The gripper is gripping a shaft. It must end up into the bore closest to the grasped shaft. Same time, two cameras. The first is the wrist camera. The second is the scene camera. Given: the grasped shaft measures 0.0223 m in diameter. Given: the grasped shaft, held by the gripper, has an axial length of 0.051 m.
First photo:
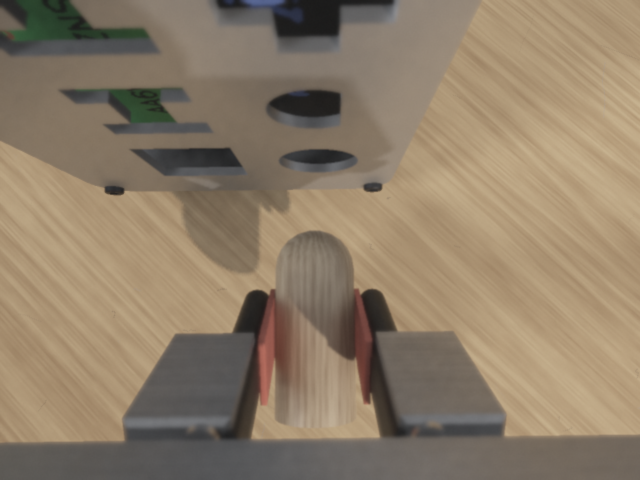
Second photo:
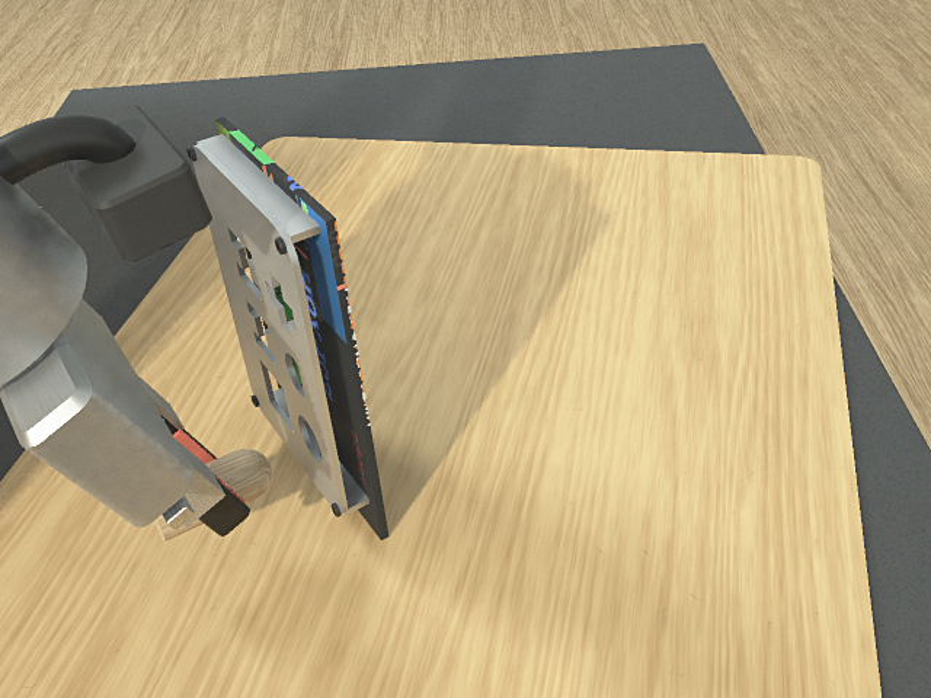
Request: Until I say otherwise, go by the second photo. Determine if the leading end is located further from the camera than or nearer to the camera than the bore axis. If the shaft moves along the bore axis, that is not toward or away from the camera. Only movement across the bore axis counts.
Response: Further
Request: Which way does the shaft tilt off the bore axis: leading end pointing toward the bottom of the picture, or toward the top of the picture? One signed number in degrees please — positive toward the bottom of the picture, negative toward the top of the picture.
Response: 0
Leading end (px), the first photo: (314, 231)
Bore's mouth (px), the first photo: (318, 161)
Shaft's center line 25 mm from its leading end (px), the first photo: (315, 319)
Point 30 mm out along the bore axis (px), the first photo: (319, 267)
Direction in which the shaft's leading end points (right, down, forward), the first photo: [-0.01, -0.99, 0.14]
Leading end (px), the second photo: (269, 464)
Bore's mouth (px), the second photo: (310, 439)
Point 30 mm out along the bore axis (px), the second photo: (245, 468)
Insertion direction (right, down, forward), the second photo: [0.84, -0.37, 0.39]
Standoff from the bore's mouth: 19.4 mm
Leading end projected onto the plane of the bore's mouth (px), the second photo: (310, 445)
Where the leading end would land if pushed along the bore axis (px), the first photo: (314, 166)
